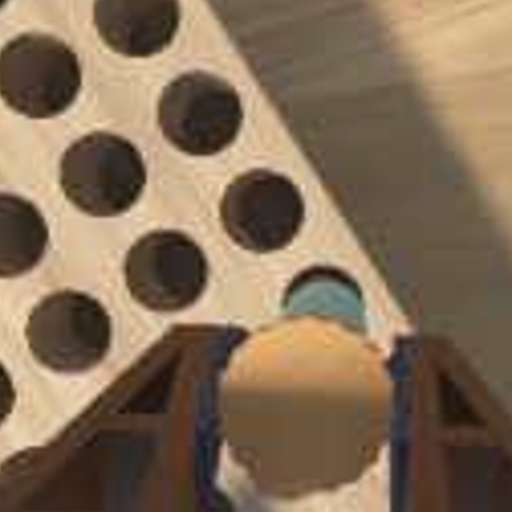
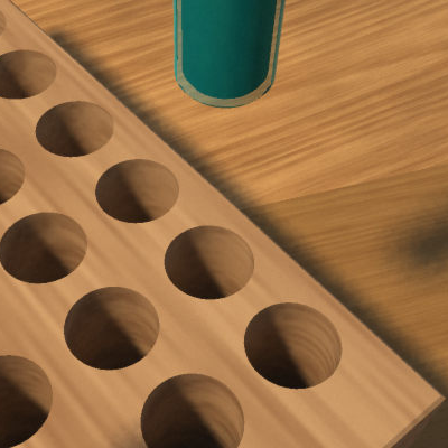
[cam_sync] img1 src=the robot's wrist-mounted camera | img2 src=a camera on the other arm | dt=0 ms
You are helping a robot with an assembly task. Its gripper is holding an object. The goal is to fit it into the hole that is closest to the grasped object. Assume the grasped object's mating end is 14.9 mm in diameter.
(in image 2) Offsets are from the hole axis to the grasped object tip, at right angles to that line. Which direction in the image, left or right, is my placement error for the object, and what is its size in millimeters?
Right, 0.8 mm

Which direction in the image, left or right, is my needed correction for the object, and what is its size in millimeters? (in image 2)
Left, 0.8 mm
